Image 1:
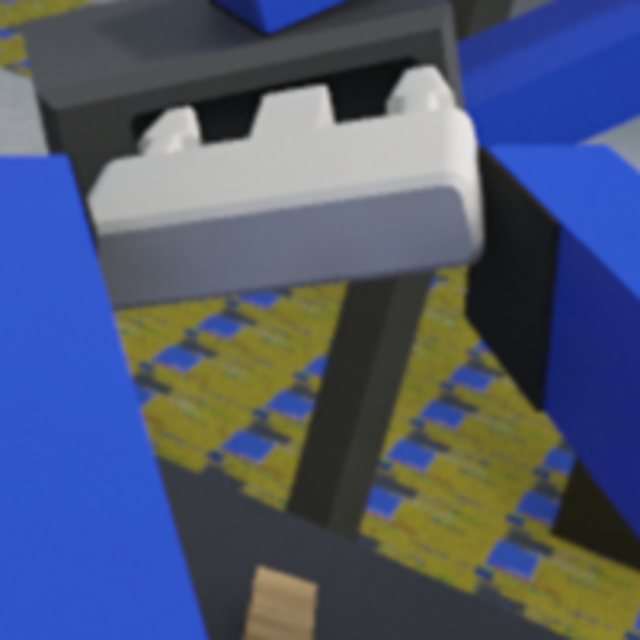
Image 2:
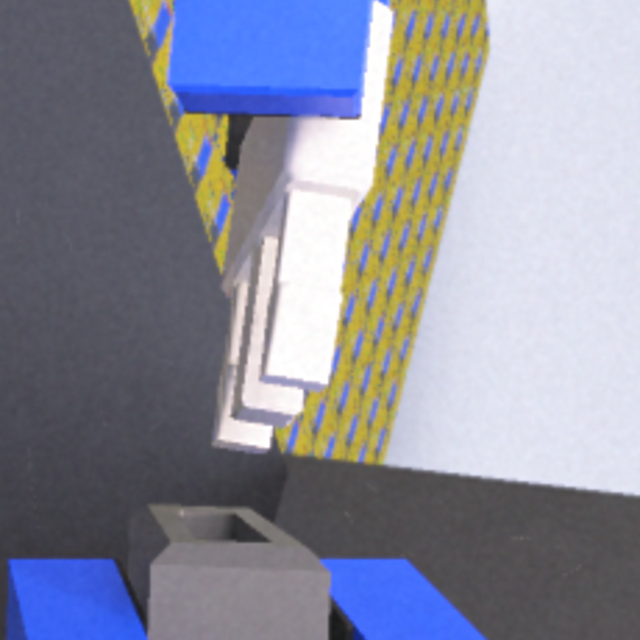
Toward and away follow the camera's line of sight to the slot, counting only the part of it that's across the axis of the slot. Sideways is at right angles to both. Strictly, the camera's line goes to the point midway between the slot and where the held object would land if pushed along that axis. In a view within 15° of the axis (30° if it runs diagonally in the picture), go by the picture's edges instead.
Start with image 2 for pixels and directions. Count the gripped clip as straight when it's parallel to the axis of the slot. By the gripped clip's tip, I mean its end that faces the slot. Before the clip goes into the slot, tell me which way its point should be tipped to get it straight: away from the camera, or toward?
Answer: Away
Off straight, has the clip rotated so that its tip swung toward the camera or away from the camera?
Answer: Toward the camera
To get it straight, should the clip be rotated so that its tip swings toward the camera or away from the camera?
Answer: Away from the camera
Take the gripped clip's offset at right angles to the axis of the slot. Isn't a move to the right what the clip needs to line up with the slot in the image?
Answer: No
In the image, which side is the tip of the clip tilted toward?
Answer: Left
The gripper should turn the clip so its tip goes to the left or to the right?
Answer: So the tip goes to the right.
